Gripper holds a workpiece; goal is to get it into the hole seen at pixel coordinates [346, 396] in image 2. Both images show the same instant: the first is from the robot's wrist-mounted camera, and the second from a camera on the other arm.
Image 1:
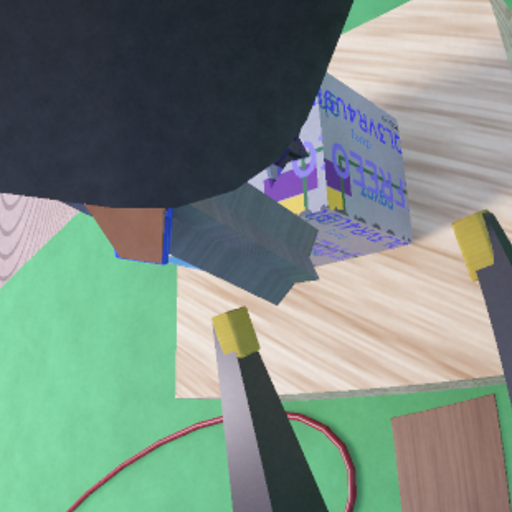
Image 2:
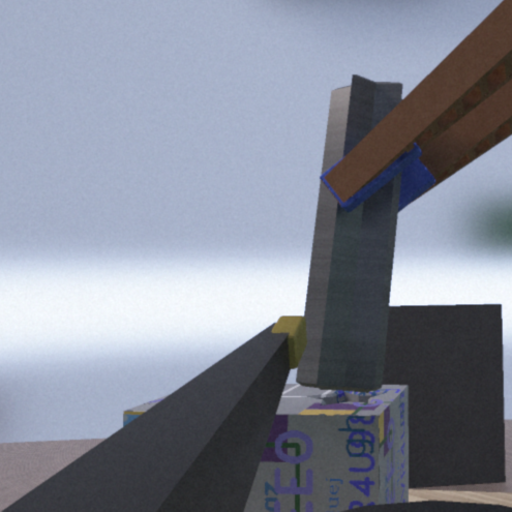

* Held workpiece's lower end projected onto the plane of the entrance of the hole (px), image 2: (340, 430)
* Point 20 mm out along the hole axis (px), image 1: (243, 126)
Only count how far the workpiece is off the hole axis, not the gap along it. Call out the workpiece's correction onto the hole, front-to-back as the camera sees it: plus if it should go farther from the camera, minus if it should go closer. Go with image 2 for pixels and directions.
+52.9 mm
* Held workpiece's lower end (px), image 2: (340, 389)
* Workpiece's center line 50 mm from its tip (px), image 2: (357, 231)
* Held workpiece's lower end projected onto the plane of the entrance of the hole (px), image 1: (313, 270)
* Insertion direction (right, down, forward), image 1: [0.79, 0.20, 0.58]
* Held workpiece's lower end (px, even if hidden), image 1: (291, 264)
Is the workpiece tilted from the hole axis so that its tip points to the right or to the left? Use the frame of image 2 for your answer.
Left
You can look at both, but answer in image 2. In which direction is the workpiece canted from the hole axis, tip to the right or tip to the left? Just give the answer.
Left
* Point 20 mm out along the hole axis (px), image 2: (346, 345)
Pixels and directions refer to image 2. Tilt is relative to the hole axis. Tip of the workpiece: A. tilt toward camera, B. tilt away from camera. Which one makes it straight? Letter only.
B
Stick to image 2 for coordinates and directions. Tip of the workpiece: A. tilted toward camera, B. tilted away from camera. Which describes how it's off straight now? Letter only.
A
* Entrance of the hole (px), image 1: (279, 143)
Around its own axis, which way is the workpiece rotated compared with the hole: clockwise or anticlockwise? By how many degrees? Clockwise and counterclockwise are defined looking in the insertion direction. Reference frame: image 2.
Anticlockwise, 4 degrees
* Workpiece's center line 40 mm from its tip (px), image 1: (208, 217)
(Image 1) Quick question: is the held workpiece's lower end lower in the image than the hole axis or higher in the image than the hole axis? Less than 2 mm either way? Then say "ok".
Lower
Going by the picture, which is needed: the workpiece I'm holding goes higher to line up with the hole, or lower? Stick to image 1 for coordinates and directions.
higher
